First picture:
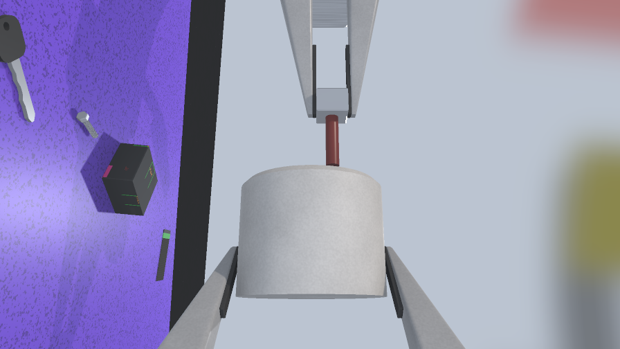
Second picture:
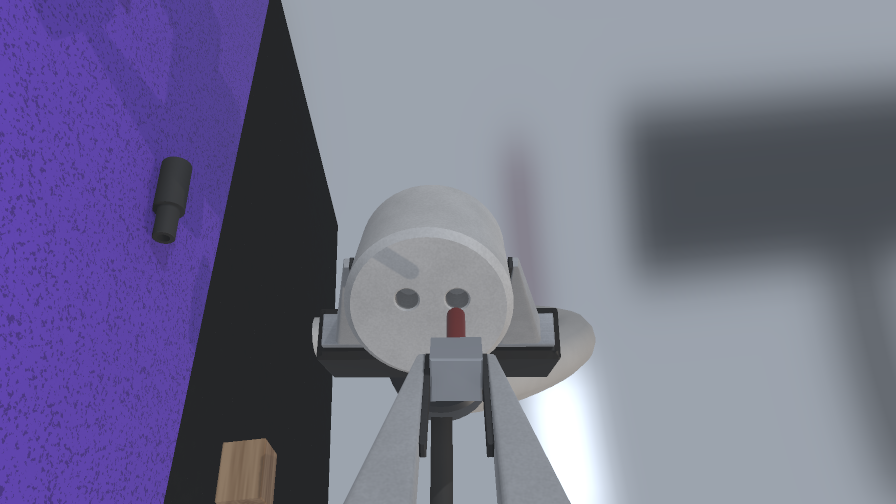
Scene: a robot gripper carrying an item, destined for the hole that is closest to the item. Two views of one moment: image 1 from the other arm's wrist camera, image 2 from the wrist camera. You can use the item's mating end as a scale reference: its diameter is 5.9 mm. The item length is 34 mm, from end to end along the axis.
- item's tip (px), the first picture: [332, 165]
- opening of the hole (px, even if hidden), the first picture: [333, 188]
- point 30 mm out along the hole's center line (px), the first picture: [332, 124]
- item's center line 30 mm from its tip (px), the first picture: [331, 103]
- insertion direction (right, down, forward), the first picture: [0.00, 0.95, -0.31]
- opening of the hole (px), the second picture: [457, 299]
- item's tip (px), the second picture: [455, 315]
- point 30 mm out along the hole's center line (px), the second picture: [457, 350]
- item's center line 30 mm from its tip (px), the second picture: [456, 371]
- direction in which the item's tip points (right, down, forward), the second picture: [0.01, -0.42, 0.91]
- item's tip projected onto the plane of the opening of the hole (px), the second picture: [455, 299]
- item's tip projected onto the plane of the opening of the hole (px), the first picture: [333, 188]
